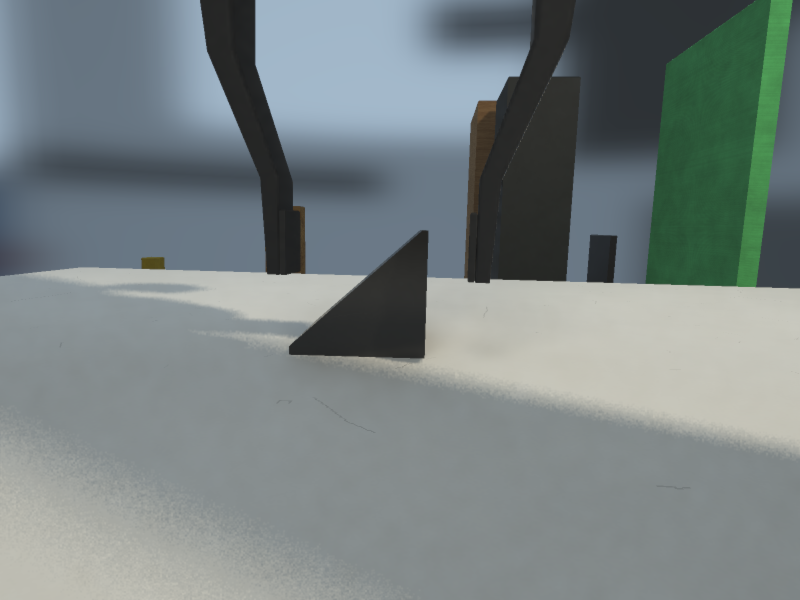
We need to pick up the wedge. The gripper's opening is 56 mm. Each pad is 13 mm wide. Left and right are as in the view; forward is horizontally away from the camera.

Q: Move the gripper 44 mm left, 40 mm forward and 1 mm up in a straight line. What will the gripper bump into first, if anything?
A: The wedge
